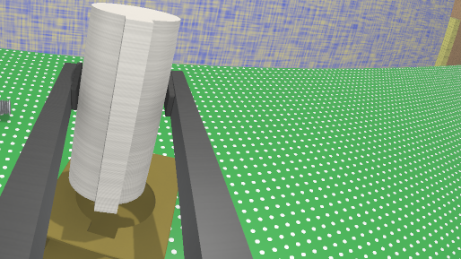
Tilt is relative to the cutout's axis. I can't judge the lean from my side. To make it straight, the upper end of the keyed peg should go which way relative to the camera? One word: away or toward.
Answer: toward
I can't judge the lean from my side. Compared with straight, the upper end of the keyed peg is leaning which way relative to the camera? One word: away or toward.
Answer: away
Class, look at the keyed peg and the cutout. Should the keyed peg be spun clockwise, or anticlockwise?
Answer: clockwise
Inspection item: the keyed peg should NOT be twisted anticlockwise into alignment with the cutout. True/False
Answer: True
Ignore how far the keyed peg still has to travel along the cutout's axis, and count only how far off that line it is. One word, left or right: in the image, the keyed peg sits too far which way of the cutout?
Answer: left
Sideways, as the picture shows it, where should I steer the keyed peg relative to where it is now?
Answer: Further right
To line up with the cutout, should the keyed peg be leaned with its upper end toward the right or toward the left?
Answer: Its upper end should be leaned toward the left.
